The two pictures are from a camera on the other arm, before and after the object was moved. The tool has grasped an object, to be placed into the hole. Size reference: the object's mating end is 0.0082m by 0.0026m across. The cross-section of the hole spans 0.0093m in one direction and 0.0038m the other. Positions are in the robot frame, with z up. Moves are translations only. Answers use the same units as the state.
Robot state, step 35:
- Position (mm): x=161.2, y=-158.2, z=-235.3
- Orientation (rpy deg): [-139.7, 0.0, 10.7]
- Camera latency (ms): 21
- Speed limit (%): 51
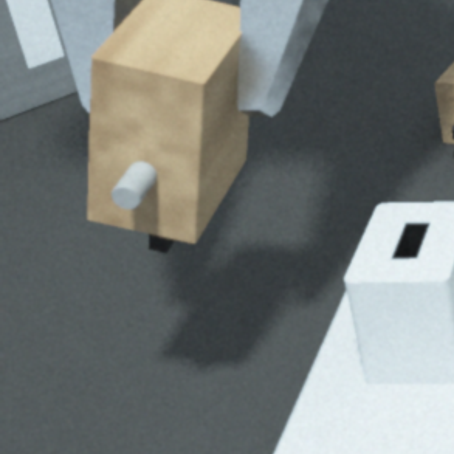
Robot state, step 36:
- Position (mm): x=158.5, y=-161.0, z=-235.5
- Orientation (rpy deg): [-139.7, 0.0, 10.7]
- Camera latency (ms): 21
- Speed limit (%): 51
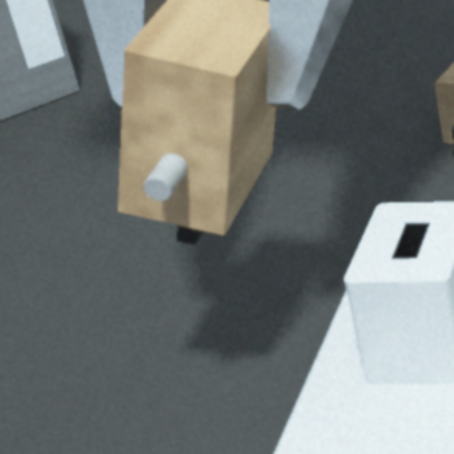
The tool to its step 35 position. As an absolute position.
x=161.2, y=-158.2, z=-235.3
